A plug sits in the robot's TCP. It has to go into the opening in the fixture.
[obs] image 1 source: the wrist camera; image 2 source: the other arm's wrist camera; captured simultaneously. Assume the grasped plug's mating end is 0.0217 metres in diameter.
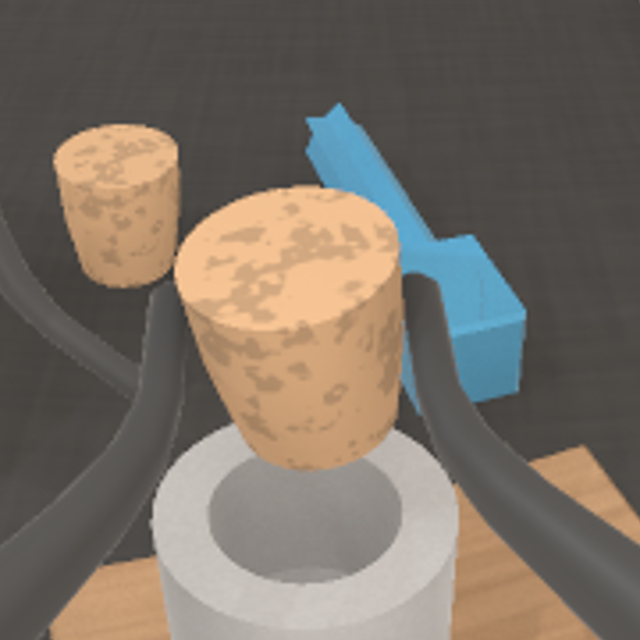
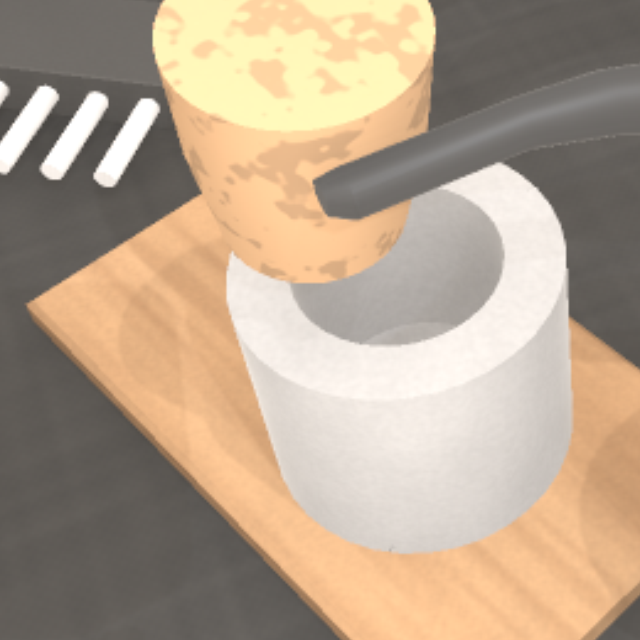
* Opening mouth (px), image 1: [305, 511]
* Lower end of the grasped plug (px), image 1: [318, 411]
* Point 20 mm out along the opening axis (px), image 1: [299, 383]
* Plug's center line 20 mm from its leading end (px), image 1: [291, 280]
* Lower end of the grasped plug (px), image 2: [314, 207]
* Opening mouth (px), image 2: [396, 260]
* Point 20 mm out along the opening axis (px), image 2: [371, 115]
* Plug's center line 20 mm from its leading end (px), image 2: [298, 58]
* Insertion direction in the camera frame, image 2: [0.03, 0.69, 0.72]
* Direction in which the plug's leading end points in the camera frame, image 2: [-0.08, 0.63, 0.77]
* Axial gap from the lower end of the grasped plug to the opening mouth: 9.7 mm
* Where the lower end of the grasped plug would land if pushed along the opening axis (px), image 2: [329, 273]
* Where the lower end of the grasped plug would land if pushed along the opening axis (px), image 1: [319, 470]
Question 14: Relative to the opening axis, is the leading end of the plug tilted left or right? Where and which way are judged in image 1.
Right
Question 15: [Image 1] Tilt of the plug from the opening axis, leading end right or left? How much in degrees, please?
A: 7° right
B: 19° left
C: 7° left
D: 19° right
A
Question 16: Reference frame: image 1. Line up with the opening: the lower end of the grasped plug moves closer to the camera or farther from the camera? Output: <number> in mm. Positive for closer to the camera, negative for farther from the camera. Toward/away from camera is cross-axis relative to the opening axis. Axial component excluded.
6.6
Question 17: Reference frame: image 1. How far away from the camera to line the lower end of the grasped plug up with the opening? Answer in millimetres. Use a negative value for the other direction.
-6.6
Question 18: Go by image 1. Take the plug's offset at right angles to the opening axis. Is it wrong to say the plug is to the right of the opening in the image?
No
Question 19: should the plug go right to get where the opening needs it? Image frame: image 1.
no
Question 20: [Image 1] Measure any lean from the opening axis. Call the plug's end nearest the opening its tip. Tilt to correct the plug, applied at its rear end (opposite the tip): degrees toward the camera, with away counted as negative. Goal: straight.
-3°
